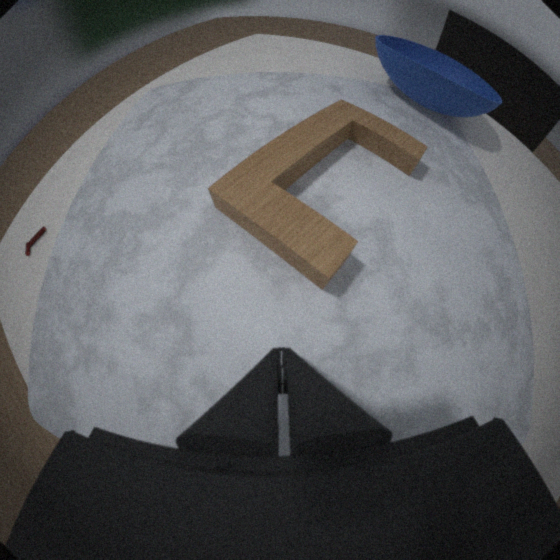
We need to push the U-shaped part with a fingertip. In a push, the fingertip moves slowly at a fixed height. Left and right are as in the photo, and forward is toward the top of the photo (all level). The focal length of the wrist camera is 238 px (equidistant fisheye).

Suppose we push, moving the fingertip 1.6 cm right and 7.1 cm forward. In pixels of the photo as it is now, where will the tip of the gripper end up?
(308, 227)

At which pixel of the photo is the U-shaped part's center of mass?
(324, 158)

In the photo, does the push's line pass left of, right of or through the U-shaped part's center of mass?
Through it

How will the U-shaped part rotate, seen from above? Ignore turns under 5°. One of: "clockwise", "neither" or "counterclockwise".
neither

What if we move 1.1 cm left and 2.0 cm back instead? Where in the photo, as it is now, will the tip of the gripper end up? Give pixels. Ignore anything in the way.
(259, 393)

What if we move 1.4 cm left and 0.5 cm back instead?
(252, 363)
